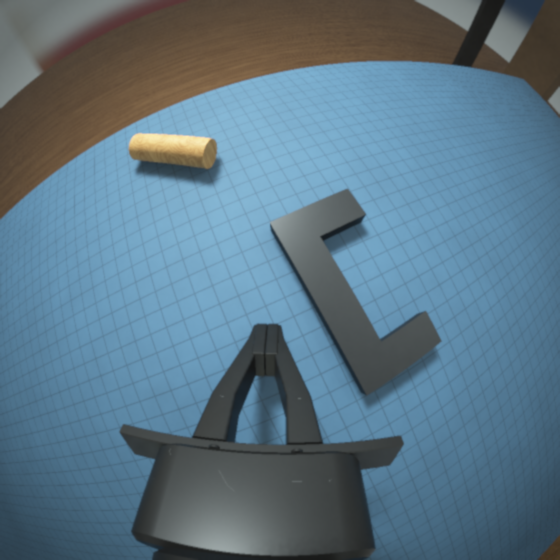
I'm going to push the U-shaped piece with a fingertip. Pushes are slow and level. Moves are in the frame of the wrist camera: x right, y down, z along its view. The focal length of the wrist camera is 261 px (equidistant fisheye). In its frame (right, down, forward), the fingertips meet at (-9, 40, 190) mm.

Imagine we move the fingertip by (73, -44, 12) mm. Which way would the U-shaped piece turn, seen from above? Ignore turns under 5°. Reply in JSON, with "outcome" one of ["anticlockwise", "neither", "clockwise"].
{"outcome": "clockwise"}

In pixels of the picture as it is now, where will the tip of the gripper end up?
(360, 275)
